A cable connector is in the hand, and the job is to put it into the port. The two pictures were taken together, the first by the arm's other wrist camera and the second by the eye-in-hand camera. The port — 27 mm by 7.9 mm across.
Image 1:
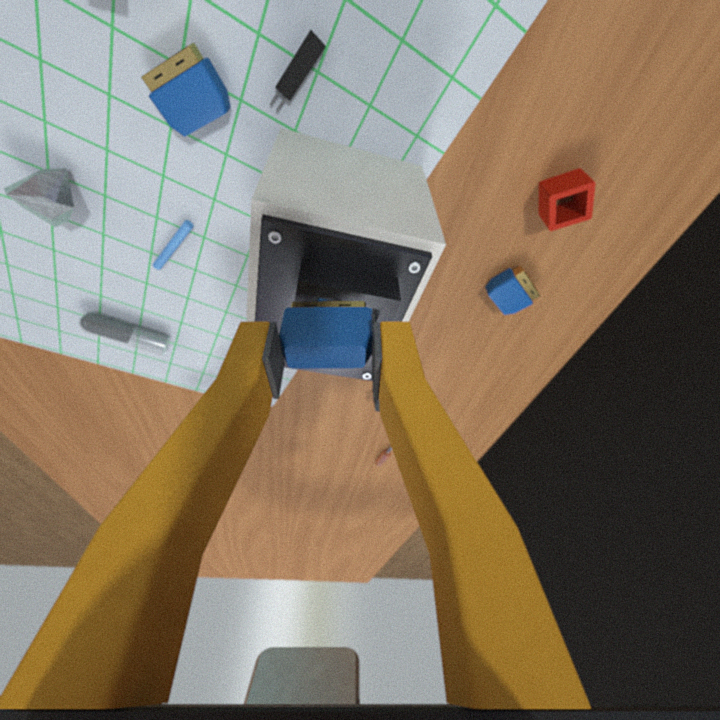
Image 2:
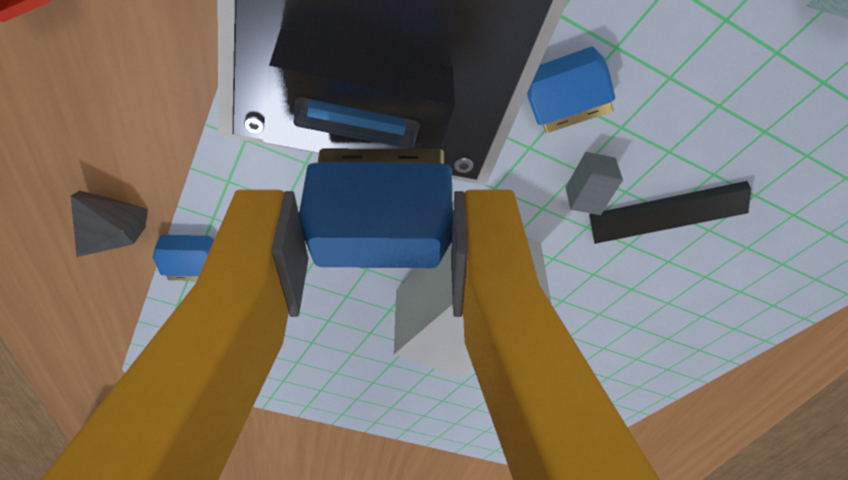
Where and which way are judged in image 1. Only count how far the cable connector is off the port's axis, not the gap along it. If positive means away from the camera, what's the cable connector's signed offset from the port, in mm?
-5.2 mm
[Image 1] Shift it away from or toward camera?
Away
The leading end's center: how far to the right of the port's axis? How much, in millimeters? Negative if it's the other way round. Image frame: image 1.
-5.9
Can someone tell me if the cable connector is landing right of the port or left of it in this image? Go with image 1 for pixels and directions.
It's landing left of it.
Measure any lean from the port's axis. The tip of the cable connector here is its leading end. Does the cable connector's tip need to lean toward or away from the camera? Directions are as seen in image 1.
It needs to lean toward the camera.
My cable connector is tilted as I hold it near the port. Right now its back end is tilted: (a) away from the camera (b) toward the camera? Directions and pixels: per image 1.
b
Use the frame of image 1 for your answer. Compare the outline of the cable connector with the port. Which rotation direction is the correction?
Clockwise
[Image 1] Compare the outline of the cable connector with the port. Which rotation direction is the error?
Counterclockwise
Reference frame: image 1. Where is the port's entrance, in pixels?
[344, 311]
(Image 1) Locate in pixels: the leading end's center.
[329, 309]
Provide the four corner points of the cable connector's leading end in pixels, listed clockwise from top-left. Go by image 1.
[291, 301], [366, 300], [365, 317], [293, 318]
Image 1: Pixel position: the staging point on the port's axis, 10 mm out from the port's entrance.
[344, 329]
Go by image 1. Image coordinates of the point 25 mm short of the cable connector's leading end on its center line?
[325, 357]
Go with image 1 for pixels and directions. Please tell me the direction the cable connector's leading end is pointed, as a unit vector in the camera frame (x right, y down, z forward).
[-0.01, -0.68, 0.73]
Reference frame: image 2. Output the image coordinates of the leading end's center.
[382, 160]
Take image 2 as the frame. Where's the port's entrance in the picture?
[356, 123]
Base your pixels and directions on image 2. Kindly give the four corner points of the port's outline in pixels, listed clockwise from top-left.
[295, 96], [421, 121], [412, 149], [292, 126]
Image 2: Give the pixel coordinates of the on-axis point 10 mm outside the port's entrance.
[353, 153]
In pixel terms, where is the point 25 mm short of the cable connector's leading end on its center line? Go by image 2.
[375, 252]
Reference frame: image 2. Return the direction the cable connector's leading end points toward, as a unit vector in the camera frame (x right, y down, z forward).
[0.01, -0.79, 0.61]
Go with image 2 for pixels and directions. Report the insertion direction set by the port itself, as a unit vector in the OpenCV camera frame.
[0.00, -0.74, 0.67]
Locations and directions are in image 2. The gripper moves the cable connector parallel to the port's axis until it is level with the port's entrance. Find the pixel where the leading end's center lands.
[383, 144]
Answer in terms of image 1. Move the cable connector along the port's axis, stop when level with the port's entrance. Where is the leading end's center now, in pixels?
[329, 299]
